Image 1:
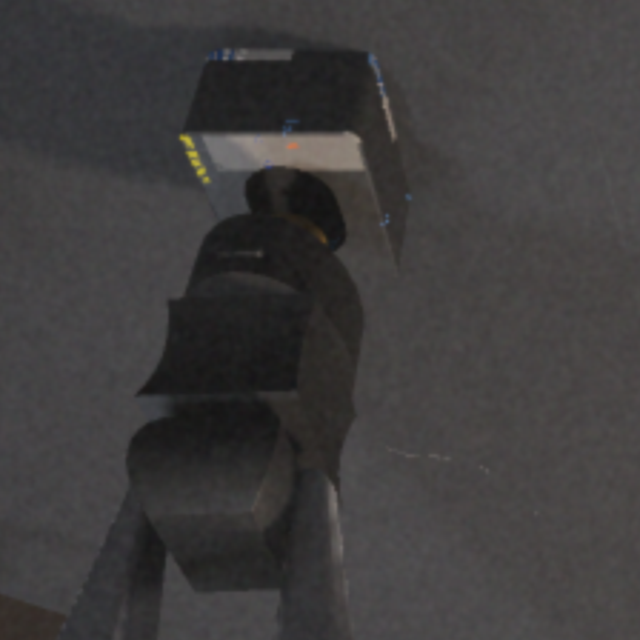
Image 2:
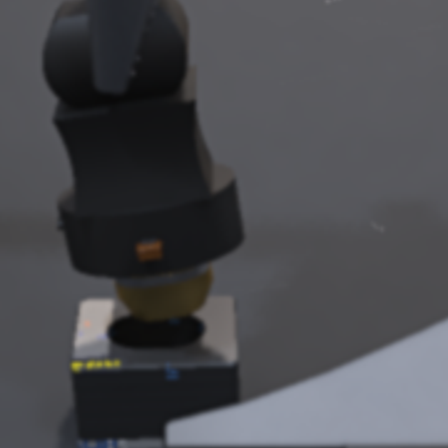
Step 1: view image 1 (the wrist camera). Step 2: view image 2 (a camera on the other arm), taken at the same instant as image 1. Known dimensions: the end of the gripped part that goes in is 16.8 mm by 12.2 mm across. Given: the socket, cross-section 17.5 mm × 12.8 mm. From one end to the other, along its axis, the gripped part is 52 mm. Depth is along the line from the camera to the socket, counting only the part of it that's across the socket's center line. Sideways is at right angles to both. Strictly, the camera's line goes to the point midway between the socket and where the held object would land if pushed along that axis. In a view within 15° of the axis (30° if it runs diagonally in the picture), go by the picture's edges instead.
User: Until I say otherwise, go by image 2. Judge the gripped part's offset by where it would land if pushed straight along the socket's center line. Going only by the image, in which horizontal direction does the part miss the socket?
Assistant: Rightward
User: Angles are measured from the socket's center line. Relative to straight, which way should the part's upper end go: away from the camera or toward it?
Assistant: Its upper end should go toward the camera.
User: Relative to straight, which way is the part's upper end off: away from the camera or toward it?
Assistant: Its upper end is off away from the camera.
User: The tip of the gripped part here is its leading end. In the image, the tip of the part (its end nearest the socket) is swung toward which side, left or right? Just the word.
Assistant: right
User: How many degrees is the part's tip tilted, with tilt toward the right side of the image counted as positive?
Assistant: 7°
